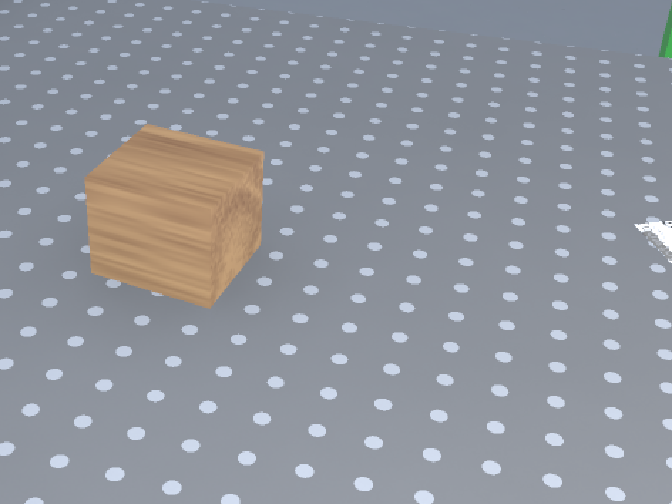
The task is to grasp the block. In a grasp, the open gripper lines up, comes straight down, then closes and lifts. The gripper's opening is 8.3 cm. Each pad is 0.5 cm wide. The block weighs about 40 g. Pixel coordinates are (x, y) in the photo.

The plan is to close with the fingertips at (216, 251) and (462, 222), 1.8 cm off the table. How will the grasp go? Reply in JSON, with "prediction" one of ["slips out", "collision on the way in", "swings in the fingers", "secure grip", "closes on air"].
{"prediction": "collision on the way in"}
